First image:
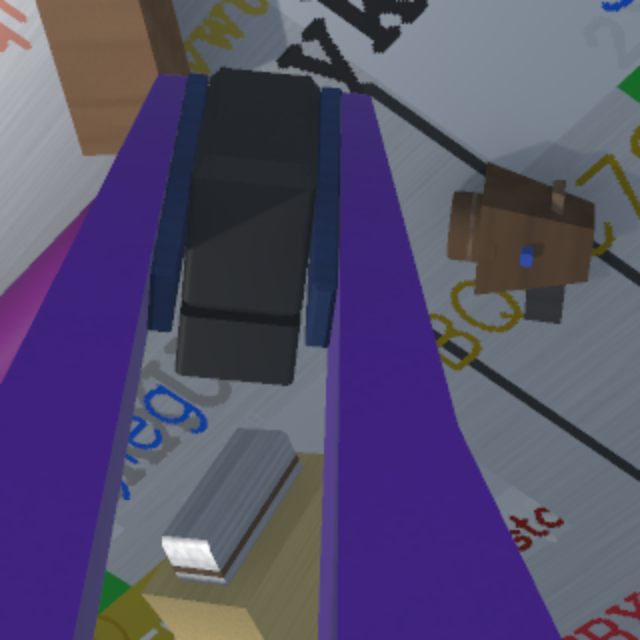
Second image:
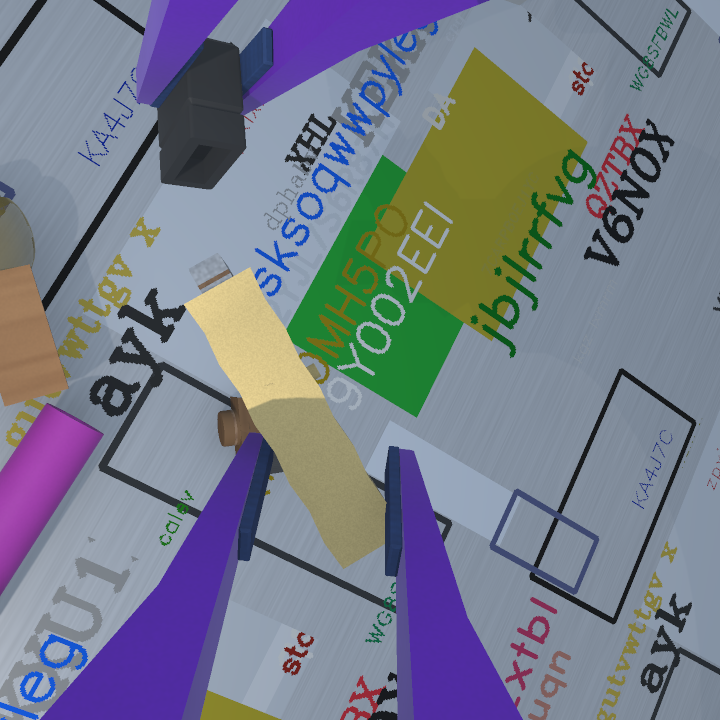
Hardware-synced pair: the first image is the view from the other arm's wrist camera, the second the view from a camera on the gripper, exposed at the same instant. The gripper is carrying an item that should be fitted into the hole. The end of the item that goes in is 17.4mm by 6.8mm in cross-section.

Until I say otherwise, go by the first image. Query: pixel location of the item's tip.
(223, 481)
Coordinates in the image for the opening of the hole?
(240, 313)
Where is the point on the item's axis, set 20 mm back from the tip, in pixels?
(289, 615)
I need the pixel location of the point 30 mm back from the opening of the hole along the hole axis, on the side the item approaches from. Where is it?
(217, 536)
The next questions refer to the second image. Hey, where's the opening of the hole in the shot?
(201, 165)
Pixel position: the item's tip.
(207, 265)
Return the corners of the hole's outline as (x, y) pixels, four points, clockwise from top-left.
(198, 144), (232, 150), (204, 184), (174, 180)
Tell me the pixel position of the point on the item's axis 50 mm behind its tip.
(327, 470)
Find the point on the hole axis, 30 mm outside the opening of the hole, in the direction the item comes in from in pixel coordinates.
(210, 301)
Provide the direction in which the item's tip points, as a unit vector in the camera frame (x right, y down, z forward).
[-0.50, -0.87, -0.06]
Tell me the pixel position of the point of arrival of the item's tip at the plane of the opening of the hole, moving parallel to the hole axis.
(201, 165)
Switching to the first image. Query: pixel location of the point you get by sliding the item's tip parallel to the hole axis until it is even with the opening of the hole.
(240, 313)
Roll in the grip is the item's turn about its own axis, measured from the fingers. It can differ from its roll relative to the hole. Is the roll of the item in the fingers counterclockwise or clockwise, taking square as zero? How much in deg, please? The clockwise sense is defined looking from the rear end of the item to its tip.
Clockwise, 5 degrees
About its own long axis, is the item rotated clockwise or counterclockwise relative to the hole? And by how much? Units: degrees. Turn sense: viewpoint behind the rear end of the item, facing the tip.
Counterclockwise, 28 degrees
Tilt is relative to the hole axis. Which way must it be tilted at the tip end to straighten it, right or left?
right
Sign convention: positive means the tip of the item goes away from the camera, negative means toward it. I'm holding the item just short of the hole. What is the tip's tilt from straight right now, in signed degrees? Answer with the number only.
2
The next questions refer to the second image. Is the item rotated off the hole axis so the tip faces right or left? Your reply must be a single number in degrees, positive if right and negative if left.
-27
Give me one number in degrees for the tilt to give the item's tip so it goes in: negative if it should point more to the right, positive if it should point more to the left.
-27°
